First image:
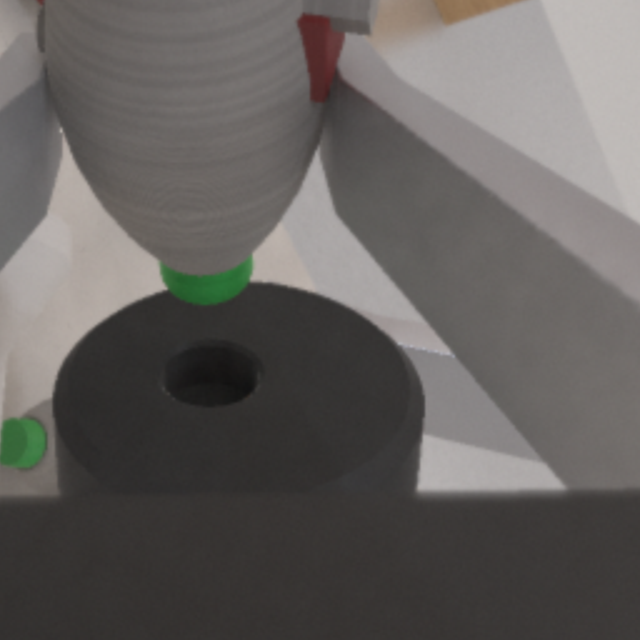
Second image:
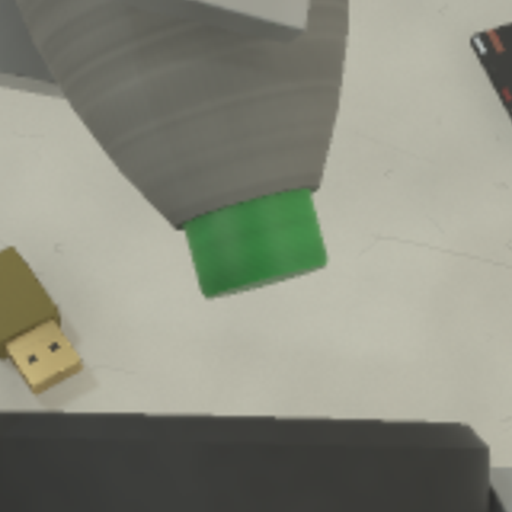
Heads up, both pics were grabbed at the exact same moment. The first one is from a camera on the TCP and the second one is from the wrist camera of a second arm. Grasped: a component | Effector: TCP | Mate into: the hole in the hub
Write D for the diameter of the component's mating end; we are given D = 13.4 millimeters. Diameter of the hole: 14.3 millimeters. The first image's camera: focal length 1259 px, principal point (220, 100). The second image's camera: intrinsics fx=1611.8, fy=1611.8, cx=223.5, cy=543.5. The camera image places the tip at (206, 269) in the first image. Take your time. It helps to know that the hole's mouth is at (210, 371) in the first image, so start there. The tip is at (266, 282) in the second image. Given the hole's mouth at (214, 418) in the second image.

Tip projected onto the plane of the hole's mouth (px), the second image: (262, 419)
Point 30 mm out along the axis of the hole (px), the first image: (211, 190)
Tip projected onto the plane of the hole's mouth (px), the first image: (206, 349)
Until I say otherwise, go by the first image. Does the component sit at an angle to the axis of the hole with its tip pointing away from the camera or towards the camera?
Away
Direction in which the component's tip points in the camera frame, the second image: [0.26, 0.96, 0.09]
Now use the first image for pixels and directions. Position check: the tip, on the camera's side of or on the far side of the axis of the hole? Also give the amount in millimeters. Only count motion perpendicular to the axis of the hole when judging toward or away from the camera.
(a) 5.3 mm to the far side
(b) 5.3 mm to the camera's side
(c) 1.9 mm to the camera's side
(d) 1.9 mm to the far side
a
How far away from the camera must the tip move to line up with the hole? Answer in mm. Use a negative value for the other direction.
-5.3
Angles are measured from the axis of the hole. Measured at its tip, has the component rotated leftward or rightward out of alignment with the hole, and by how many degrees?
Rightward, 3°
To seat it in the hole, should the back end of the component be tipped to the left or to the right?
right
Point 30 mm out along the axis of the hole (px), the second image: (221, 117)
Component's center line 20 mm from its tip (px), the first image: (198, 170)
